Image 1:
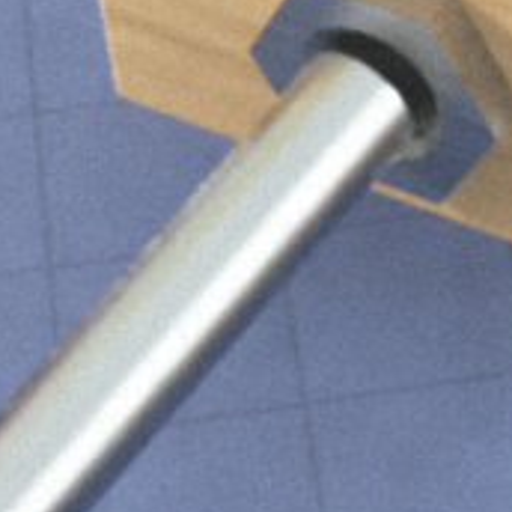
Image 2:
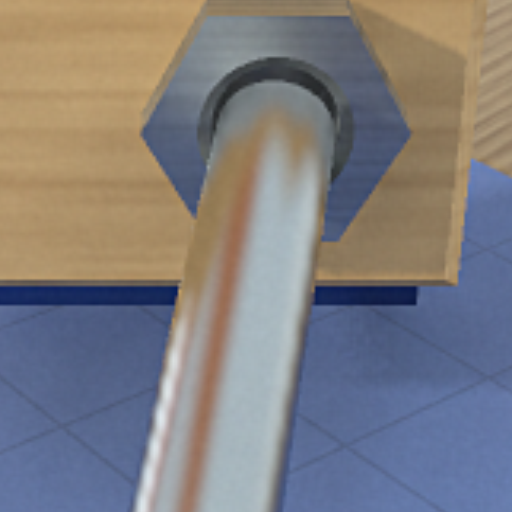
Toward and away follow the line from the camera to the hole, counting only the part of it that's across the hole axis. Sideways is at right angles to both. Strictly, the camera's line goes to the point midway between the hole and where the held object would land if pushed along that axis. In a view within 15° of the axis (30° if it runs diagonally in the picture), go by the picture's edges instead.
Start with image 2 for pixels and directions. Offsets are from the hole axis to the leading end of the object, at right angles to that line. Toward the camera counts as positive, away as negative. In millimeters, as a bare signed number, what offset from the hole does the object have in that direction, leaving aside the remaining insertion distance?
0.6

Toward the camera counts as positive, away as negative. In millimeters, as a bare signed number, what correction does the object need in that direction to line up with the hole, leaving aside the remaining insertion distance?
-0.6

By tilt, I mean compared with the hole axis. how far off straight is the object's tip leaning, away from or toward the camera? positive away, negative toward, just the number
-8°

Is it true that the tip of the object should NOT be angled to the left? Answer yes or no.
no
